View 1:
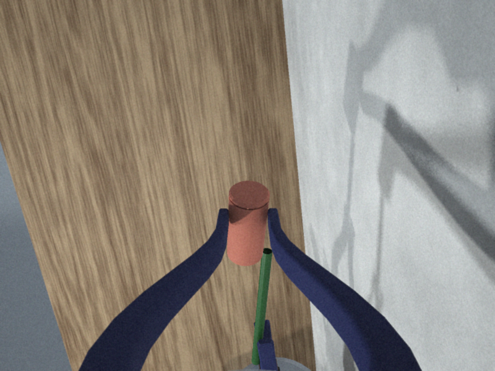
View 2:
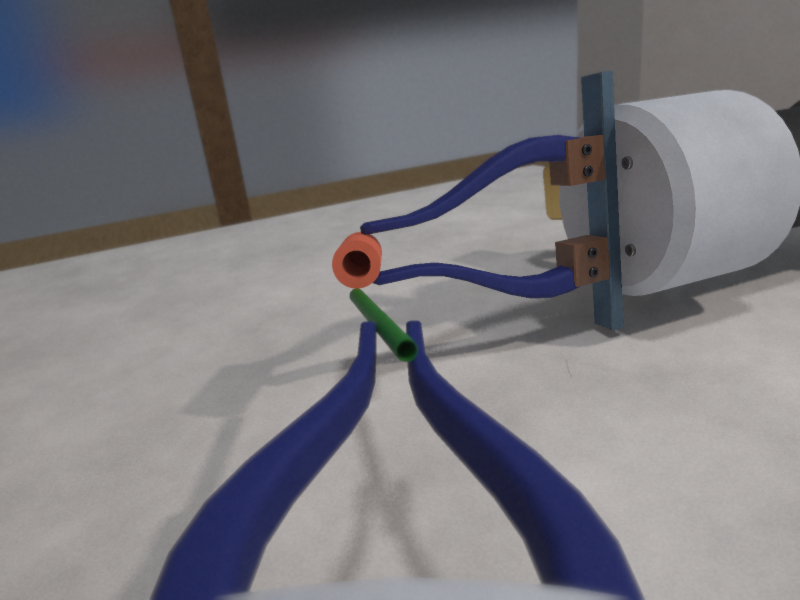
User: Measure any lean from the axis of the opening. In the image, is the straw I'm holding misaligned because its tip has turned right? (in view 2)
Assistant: No
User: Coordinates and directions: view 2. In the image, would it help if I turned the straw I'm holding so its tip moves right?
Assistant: Yes
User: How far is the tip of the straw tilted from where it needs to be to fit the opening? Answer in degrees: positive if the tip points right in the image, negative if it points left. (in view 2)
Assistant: -11.1°
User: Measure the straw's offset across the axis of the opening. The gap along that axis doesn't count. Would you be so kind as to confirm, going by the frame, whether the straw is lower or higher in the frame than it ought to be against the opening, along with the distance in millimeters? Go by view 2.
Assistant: Lower, 10 mm
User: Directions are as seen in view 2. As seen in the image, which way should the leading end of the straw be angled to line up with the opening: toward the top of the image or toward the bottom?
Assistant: top
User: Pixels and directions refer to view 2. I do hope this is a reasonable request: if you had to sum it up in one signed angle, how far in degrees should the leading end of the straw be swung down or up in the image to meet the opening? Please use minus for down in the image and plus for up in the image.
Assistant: +1.8°
